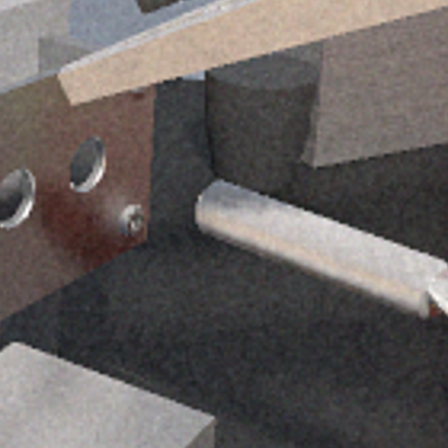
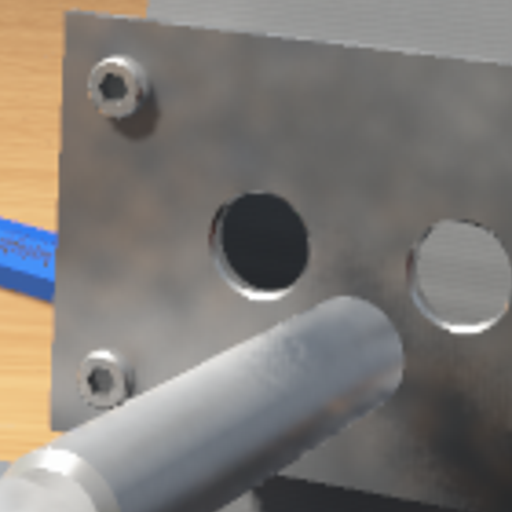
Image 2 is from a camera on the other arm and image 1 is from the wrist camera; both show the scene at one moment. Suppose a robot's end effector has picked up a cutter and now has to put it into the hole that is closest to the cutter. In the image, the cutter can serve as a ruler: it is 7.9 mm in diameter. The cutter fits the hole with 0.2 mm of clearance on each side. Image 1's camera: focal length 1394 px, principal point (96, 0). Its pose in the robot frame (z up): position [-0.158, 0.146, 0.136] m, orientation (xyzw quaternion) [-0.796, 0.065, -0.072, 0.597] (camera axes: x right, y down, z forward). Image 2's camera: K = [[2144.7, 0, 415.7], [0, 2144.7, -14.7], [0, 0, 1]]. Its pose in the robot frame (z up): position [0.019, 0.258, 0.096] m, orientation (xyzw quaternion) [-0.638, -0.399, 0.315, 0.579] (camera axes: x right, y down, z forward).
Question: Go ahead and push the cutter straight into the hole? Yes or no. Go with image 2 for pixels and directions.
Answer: No. Swing the cutter's rear end 3.7° to the right, pivoting on its leading end. Then push it straight in.
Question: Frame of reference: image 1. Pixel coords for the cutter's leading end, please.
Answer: (209, 205)
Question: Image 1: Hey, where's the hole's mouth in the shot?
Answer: (88, 164)
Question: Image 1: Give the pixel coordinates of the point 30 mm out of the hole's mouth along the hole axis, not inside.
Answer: (254, 221)
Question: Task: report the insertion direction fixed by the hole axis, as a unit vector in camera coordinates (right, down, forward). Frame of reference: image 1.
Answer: [-0.79, -0.20, 0.59]
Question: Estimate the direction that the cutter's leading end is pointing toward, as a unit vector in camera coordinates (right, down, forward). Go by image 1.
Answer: [-0.74, -0.21, 0.63]
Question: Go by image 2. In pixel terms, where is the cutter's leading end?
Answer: (355, 351)
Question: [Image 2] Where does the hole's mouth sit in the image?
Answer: (460, 275)
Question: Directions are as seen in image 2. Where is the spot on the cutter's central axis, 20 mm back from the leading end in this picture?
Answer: (209, 435)
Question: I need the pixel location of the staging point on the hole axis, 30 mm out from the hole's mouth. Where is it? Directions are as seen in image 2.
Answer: (307, 383)
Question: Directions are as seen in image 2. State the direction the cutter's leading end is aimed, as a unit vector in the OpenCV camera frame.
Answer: [0.40, -0.09, 0.91]
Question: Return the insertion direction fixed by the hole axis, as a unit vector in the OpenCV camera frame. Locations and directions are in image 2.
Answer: [0.34, -0.10, 0.93]
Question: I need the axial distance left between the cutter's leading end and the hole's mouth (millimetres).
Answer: 22.2
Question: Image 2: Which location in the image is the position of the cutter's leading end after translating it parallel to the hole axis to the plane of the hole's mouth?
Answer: (462, 276)
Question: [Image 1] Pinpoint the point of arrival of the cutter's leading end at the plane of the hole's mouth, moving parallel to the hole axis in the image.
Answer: (88, 164)
